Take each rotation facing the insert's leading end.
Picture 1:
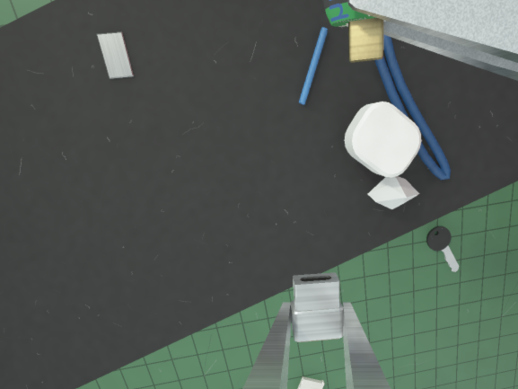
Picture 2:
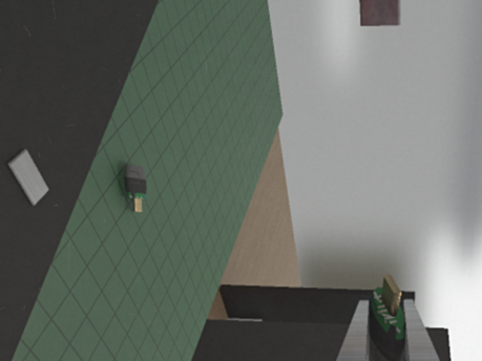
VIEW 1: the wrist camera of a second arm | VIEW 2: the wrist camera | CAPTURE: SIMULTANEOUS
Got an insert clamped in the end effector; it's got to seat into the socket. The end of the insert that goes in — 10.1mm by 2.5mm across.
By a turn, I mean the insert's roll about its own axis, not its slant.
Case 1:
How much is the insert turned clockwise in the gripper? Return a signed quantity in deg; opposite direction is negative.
-21
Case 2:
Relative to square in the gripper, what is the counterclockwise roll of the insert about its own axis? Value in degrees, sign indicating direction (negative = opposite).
21
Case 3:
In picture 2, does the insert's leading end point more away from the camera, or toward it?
Toward
